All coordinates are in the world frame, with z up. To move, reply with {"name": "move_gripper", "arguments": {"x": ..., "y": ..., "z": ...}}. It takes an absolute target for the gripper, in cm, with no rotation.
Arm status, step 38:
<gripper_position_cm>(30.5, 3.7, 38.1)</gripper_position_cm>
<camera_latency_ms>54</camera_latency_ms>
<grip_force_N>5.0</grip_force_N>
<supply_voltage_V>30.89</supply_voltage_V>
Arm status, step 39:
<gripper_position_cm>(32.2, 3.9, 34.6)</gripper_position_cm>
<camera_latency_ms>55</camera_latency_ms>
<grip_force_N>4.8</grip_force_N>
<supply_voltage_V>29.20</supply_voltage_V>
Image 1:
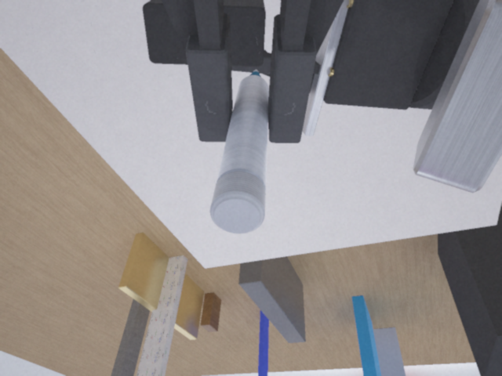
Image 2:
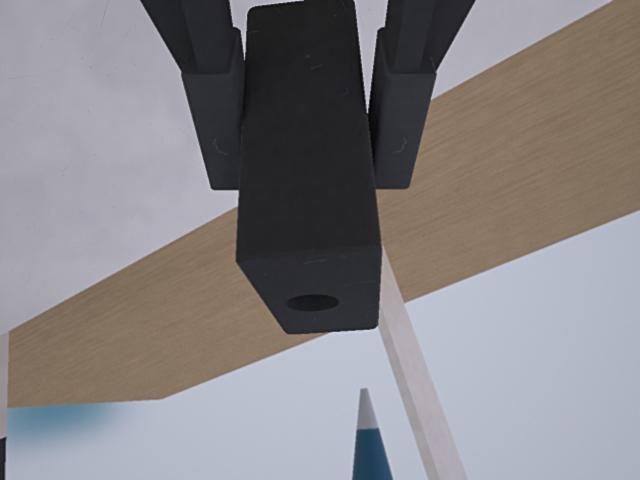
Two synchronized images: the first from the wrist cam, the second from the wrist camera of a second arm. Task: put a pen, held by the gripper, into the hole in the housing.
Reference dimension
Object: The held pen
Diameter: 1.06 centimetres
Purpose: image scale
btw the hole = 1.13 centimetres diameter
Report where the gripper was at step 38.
(30.5, 3.7, 38.1)
